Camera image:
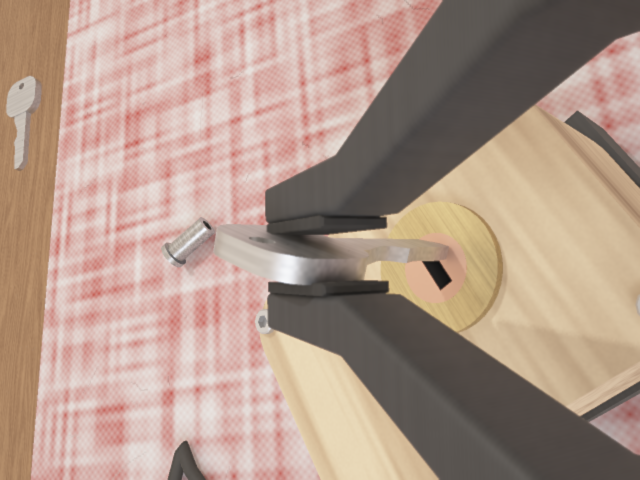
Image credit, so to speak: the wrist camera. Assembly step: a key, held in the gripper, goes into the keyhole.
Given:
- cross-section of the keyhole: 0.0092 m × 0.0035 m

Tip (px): [442, 251]
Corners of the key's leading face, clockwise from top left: [438, 242], [449, 246], [446, 259], [435, 256]
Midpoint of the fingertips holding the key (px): [297, 257]
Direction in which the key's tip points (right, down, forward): [0.71, 0.01, 0.71]
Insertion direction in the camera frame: [0.66, 0.09, 0.74]
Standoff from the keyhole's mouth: 0.3 mm
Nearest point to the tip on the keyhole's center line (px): [434, 267]
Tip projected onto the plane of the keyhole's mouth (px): [443, 251]
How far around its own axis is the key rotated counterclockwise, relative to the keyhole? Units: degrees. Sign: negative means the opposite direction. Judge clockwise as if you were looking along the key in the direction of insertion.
36
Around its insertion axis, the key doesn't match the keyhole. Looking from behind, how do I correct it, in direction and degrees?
Clockwise by 36°
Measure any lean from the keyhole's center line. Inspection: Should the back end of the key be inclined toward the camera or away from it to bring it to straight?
The back end should be inclined 3° toward the camera.
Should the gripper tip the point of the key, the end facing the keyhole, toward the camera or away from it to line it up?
Away from it
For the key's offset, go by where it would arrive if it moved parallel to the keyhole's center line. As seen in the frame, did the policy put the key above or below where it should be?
Above
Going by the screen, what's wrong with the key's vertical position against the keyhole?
It's high
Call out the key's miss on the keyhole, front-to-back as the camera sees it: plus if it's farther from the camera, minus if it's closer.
-1.5 mm
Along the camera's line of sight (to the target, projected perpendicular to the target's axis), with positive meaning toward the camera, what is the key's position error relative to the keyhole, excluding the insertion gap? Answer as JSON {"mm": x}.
{"mm": 1.5}
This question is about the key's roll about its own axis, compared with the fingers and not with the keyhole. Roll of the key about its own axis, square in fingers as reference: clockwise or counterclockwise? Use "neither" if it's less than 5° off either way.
Clockwise
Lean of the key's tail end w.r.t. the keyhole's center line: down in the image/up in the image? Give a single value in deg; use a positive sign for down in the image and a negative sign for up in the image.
5
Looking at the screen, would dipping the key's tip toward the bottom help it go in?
Yes
